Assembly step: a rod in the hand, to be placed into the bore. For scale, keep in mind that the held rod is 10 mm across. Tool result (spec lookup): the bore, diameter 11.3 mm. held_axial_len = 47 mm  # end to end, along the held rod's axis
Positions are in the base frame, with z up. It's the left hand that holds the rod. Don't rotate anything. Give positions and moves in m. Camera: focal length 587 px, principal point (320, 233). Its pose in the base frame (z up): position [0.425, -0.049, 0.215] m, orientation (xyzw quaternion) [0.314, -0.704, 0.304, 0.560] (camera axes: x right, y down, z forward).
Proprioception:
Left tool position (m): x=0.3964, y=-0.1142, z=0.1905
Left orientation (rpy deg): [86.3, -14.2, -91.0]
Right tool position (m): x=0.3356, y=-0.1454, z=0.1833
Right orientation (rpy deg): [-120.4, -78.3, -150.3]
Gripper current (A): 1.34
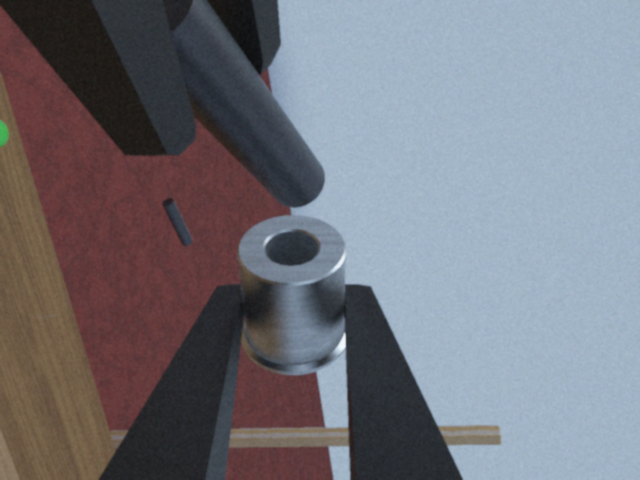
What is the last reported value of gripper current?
1.34 A

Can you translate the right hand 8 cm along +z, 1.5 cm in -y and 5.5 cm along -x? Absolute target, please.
x=0.2806, y=-0.1604, z=0.2633

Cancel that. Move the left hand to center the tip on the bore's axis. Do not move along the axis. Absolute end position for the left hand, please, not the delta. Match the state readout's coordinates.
x=0.3969, y=-0.1215, z=0.1878
